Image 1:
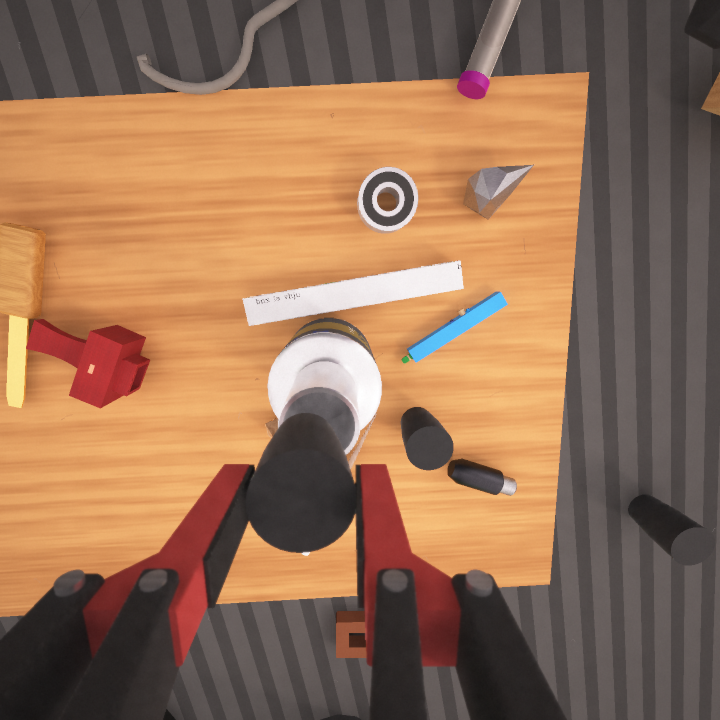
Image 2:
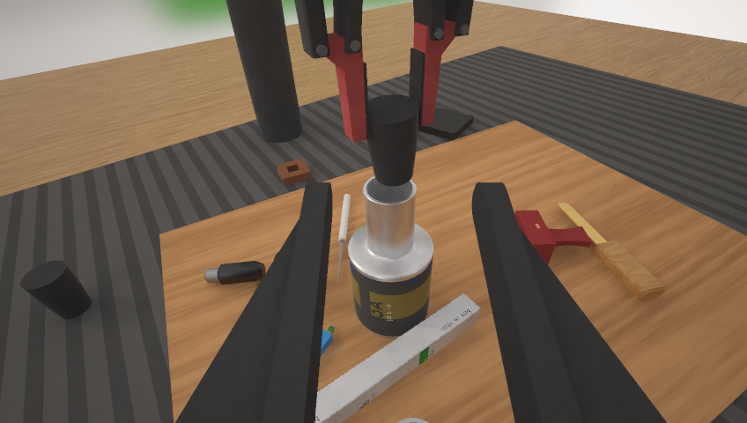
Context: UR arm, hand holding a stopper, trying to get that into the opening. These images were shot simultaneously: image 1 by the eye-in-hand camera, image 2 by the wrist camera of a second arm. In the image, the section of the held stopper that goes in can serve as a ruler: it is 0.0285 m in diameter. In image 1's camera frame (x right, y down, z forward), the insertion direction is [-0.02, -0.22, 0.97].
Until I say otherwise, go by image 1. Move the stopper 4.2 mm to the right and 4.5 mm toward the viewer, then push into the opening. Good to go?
No. Tilt the stopper's tail end 3° to the left and 5° away from the viewer, pivoting on its leading end. Then make that move, and slide it straight in.
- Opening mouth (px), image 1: [319, 426]
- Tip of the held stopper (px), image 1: [305, 442]
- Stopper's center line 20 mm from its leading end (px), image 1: [304, 464]
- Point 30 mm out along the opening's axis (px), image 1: [313, 462]
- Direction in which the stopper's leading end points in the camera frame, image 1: [-0.09, -0.15, 0.98]
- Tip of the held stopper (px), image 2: [393, 173]
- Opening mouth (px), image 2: [389, 187]
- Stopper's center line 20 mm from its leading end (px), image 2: [392, 147]
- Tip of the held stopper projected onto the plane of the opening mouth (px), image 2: [393, 182]
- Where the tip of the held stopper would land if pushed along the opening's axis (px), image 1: [307, 435]
